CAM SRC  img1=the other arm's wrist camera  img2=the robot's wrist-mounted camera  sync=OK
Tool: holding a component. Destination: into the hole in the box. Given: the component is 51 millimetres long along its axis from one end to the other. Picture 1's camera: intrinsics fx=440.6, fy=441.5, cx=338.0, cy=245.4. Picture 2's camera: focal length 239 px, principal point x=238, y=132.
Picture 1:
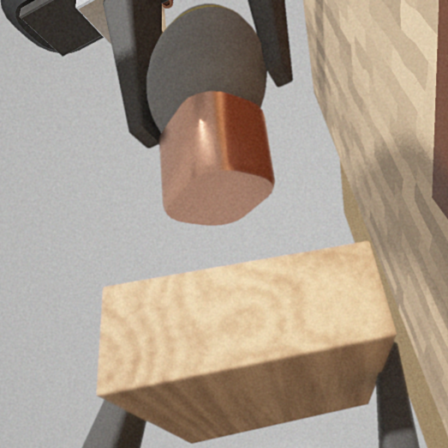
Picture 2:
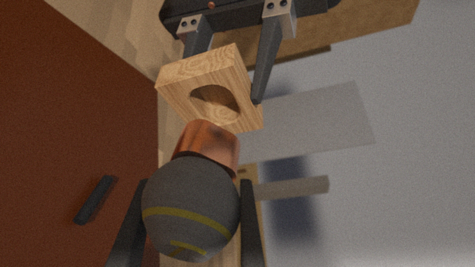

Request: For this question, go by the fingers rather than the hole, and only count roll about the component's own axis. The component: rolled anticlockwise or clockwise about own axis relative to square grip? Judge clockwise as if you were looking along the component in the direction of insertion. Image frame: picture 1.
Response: Clockwise
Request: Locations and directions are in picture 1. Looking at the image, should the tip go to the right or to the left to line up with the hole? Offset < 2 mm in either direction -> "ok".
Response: Right
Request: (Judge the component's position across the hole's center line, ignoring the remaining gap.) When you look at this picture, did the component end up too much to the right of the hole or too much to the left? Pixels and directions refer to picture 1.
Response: left
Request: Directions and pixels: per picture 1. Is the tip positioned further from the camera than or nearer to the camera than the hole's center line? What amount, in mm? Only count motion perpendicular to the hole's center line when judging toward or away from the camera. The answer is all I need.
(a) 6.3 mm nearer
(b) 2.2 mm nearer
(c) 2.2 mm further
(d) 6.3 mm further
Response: a
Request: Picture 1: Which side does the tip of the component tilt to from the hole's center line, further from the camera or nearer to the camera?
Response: Further
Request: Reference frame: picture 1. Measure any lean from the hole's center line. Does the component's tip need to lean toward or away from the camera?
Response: It needs to lean toward the camera.
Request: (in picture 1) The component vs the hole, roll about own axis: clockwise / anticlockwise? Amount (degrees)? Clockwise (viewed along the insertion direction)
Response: Anticlockwise, 38 deg
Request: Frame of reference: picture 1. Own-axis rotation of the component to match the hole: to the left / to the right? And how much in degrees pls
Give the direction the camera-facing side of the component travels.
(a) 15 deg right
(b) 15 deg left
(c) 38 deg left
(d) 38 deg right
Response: c
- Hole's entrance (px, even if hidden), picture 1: x=251, y=318
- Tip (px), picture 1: x=219, y=201
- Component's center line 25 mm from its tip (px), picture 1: x=209, y=110
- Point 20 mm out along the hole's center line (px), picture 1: x=241, y=239
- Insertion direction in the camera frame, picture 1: [0.21, 0.84, -0.50]
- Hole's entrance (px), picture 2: x=215, y=107
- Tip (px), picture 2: x=211, y=139
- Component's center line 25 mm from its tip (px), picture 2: x=199, y=184
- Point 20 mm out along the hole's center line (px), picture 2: x=212, y=136
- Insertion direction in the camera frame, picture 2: [0.02, -0.81, 0.59]
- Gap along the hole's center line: 26.7 mm
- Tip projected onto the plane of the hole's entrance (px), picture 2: x=215, y=97
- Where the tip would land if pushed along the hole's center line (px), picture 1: x=229, y=308
